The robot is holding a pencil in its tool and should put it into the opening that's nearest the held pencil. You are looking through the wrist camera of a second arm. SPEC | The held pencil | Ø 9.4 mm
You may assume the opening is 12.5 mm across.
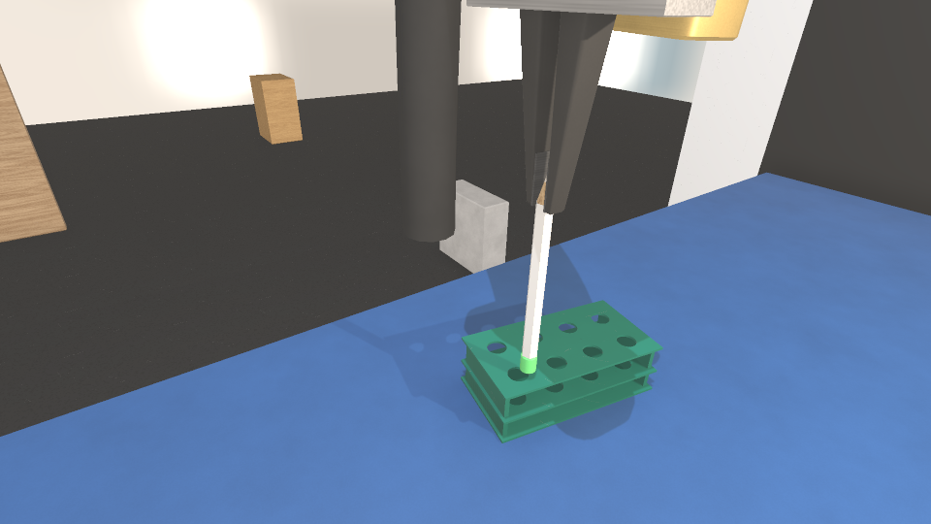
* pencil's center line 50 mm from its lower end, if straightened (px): (535, 296)
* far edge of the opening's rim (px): (518, 367)
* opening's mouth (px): (518, 374)
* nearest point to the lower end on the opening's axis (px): (518, 367)
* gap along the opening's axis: 4.7 mm
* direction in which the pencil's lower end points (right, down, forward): [-0.02, 0.88, 0.48]
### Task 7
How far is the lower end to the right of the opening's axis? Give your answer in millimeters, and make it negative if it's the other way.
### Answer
5.2
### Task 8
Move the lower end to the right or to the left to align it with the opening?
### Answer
left
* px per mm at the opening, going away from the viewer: 1.2
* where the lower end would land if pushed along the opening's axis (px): (527, 375)
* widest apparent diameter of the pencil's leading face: 13 px
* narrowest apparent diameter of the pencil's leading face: 8 px
